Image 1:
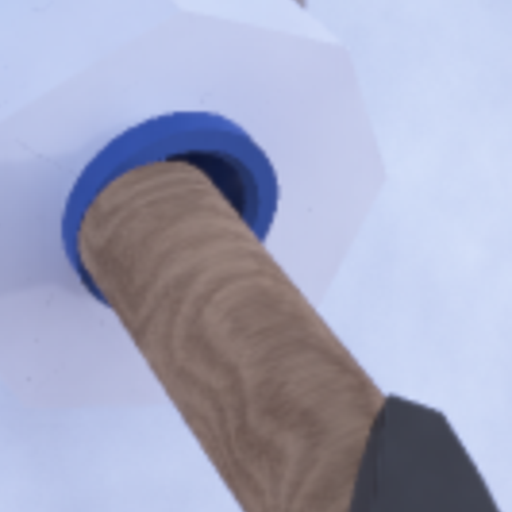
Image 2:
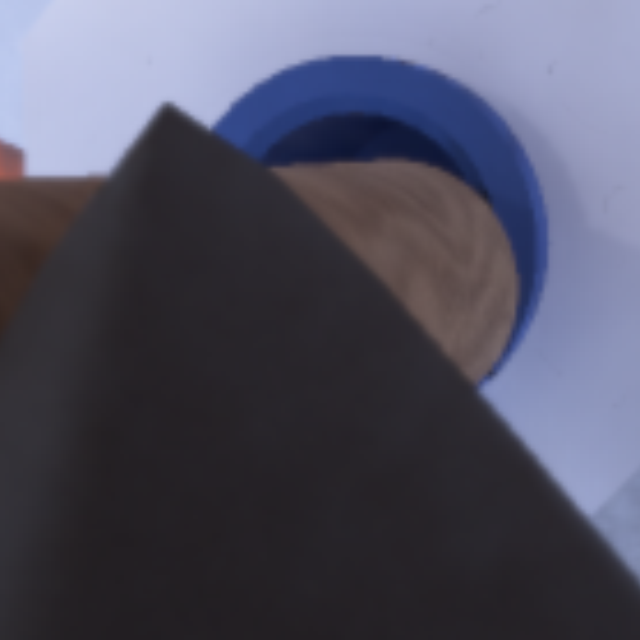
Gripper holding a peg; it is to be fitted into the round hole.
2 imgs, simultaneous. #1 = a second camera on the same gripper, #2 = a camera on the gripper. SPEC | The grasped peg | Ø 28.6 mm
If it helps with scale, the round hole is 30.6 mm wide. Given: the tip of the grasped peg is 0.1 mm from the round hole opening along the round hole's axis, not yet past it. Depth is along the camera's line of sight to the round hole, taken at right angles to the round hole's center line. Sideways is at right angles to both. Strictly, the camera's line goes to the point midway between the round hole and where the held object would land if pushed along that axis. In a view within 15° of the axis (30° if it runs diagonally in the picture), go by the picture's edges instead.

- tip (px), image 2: (392, 289)
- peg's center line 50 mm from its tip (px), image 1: (272, 396)
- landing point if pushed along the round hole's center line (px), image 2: (392, 289)
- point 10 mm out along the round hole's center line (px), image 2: (317, 255)
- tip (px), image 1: (148, 225)
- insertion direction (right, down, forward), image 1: [-0.50, -0.69, 0.52]
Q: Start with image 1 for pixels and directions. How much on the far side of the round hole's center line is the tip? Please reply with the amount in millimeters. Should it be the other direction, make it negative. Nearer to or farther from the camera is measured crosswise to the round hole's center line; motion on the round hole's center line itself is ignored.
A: -5
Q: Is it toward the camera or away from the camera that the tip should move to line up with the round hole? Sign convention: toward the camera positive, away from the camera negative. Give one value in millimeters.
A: -5
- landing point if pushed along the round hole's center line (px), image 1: (148, 224)
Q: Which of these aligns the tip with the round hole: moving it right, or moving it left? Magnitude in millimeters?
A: right, 5 mm
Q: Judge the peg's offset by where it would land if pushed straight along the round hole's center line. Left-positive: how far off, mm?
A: 5 mm
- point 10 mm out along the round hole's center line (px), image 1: (201, 255)
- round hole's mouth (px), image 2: (347, 248)
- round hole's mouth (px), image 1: (179, 225)
